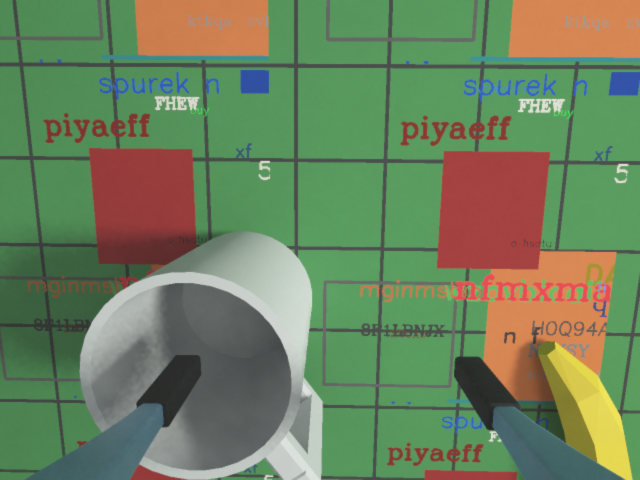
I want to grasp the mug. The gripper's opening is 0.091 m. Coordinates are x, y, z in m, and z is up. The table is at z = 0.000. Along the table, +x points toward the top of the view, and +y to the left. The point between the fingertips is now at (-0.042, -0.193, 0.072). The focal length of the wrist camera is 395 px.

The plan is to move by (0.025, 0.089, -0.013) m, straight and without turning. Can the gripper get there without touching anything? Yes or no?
No

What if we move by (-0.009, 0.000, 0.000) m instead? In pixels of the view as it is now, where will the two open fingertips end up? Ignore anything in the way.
(202, 388) and (452, 390)

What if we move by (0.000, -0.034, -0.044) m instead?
(303, 321) and (498, 322)

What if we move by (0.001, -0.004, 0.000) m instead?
(213, 362) and (466, 364)

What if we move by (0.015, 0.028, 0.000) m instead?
(122, 326) and (377, 327)

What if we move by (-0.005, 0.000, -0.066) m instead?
(241, 313) and (413, 314)

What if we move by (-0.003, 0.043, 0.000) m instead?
(84, 371) and (333, 372)
